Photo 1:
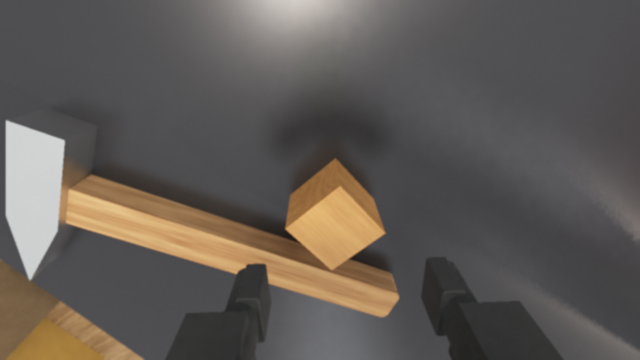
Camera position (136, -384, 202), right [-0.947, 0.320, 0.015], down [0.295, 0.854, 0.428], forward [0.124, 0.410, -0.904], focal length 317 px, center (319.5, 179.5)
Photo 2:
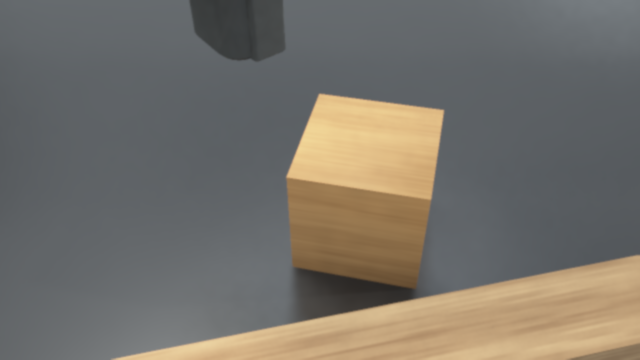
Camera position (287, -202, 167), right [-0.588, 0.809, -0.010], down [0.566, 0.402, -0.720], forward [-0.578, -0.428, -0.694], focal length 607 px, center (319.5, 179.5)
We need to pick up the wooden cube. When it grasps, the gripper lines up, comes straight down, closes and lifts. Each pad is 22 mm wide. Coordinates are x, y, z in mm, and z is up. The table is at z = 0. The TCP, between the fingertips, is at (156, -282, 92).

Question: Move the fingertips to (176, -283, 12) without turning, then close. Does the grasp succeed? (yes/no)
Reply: no
